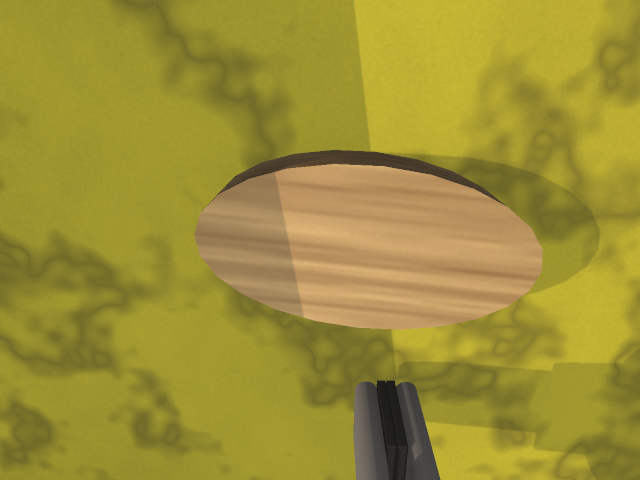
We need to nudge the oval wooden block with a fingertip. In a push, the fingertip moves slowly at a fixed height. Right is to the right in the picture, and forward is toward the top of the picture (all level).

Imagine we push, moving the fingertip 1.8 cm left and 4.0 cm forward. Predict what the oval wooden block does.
It slides, and turns clockwise by about 20° (seen from above).
